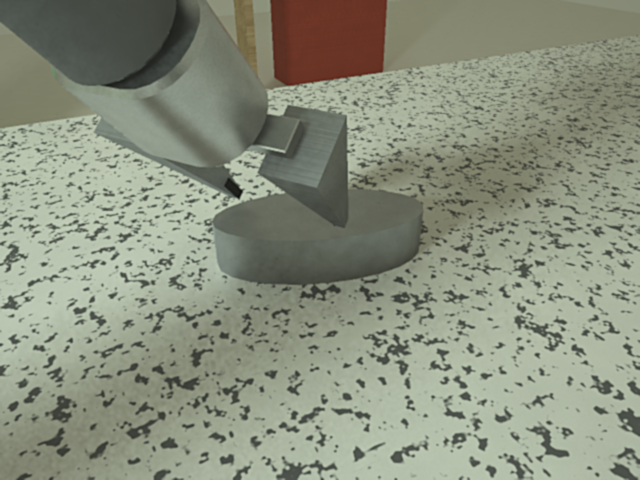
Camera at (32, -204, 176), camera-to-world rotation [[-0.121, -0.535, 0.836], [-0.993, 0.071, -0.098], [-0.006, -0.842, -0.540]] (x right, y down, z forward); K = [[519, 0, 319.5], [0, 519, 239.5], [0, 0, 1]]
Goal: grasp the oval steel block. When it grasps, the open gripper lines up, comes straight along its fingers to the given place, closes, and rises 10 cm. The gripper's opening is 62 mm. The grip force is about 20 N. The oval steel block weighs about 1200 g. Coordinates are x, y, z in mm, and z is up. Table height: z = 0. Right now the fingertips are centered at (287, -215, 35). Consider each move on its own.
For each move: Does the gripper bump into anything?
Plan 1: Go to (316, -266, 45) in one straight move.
No.
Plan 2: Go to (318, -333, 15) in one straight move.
Yes.
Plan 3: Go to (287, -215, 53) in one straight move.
No.
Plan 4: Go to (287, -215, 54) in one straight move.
No.
